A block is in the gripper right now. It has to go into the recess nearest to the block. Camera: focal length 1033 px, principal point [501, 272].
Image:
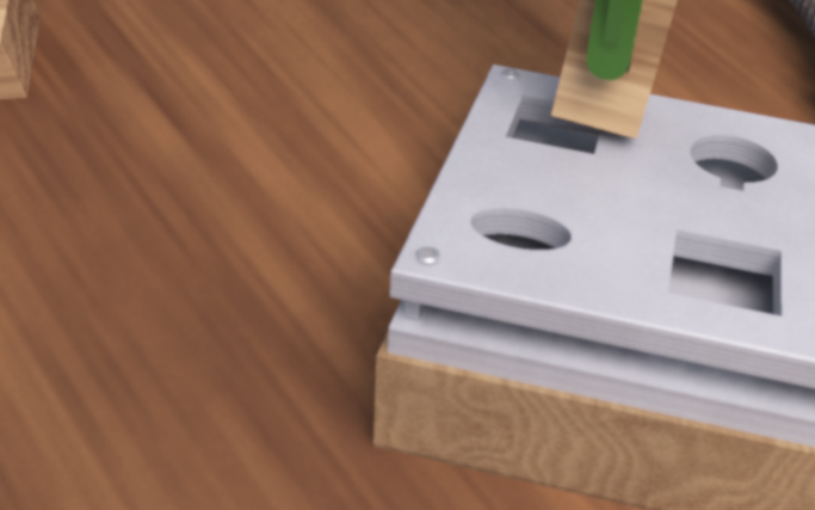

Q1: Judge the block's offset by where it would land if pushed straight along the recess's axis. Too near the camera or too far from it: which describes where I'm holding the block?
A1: Too far from it.

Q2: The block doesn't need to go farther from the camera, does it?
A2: No, it doesn't.

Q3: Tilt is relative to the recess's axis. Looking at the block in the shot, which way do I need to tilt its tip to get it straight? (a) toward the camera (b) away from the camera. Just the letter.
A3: b

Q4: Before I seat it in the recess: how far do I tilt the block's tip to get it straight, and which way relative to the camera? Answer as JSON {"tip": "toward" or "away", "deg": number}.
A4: {"tip": "away", "deg": 8}

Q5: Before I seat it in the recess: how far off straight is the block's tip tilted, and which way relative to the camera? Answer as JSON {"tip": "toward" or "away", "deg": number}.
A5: {"tip": "toward", "deg": 8}

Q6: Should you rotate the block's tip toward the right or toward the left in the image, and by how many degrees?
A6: Toward the right, 5°

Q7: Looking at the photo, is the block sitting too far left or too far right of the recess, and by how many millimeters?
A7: Too far right, 9 mm

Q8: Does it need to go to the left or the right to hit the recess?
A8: left
